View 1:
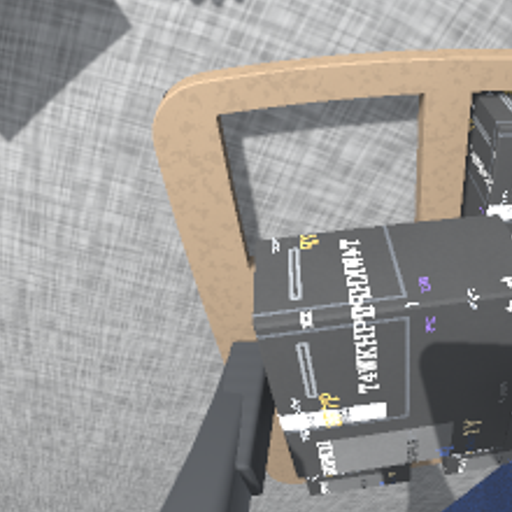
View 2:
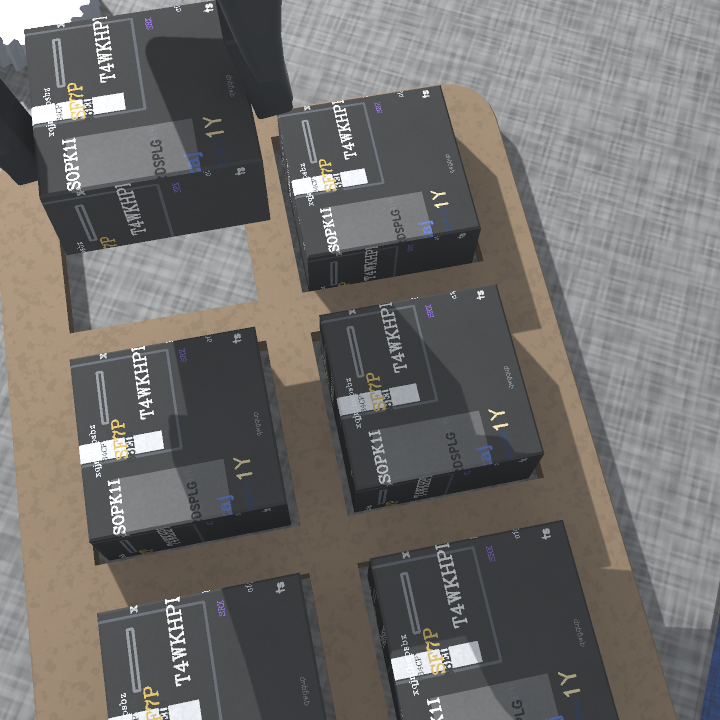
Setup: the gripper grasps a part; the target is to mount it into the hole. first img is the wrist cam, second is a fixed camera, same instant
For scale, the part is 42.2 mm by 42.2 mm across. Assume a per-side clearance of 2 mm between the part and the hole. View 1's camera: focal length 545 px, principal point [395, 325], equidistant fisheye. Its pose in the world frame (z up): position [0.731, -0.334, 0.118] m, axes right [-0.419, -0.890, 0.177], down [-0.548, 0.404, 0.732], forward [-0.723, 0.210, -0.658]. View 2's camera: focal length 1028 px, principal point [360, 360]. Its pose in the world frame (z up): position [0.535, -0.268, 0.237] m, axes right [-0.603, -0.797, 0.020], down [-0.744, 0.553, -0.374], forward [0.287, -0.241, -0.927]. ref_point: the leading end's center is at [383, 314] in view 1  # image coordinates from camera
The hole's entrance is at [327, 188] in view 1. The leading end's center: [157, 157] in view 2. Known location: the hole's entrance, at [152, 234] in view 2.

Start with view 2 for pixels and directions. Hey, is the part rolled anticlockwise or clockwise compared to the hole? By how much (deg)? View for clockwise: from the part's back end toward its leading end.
0 deg
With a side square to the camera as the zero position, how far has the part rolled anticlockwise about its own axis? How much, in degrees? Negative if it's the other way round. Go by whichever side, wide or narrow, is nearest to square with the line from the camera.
-6
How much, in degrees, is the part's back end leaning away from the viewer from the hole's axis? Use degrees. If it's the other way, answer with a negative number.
4
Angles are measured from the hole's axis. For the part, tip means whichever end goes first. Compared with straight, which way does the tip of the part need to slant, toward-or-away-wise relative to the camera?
Away from the camera
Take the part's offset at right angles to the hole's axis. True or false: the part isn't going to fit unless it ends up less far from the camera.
False
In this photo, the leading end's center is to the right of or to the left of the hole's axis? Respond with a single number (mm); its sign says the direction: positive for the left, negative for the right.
-6.4
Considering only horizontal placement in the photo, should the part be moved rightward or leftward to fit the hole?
It should be moved leftward.
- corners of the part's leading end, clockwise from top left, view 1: [259, 241], [495, 215], [475, 369], [293, 395]
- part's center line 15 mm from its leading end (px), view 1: [396, 372]
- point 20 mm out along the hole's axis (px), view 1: [335, 238]
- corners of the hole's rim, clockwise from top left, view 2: [52, 172], [229, 143], [258, 300], [69, 333]
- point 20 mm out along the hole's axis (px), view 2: [138, 193]
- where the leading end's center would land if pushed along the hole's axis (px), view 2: [183, 245]
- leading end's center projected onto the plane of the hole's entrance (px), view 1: [357, 199]
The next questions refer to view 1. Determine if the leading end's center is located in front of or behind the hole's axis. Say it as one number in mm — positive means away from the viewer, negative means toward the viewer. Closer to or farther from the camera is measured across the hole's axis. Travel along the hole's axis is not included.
5.0
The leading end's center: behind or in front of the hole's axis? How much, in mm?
5.0 mm behind
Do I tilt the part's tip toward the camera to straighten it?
Yes.
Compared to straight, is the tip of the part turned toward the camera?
No
